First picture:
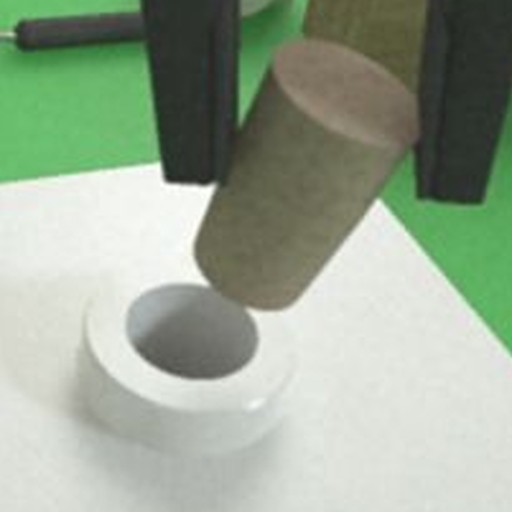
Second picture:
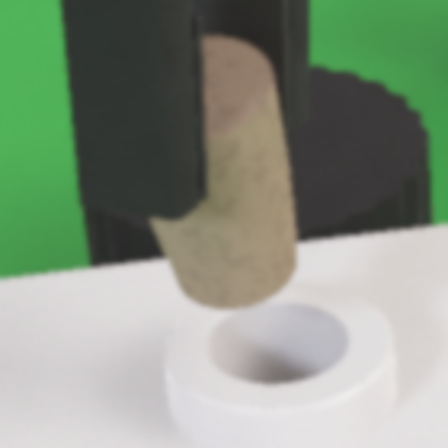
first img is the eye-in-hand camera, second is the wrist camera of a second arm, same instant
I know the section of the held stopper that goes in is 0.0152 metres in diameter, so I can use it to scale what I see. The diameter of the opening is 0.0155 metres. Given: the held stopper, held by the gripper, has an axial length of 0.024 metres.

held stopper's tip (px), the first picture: (248, 265)
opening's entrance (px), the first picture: (192, 329)
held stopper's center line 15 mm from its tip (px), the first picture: (307, 162)
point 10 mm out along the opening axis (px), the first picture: (206, 262)
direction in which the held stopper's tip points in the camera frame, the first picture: [-0.38, 0.77, 0.51]
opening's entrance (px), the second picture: (277, 342)
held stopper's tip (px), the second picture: (236, 265)
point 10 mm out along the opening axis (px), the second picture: (271, 265)
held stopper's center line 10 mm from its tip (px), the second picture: (218, 196)
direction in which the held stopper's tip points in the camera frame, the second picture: [0.25, 0.73, 0.64]
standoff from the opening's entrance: 12 mm
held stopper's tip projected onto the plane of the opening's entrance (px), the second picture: (245, 361)
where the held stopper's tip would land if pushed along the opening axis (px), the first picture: (228, 347)

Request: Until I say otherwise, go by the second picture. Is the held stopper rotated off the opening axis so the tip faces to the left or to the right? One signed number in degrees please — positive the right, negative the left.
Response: 6

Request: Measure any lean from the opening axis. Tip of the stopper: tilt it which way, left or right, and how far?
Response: 6° to the left

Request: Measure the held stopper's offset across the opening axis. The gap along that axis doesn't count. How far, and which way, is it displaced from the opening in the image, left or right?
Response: 4 mm left

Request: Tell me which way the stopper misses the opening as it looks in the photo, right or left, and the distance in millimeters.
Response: Left, 4 millimeters

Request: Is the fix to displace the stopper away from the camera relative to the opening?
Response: Yes

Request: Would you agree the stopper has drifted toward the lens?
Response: Yes

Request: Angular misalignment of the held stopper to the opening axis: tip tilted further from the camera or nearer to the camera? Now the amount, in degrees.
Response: further, 11 deg

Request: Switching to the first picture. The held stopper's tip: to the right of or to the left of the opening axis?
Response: right

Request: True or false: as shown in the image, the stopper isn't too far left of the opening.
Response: True
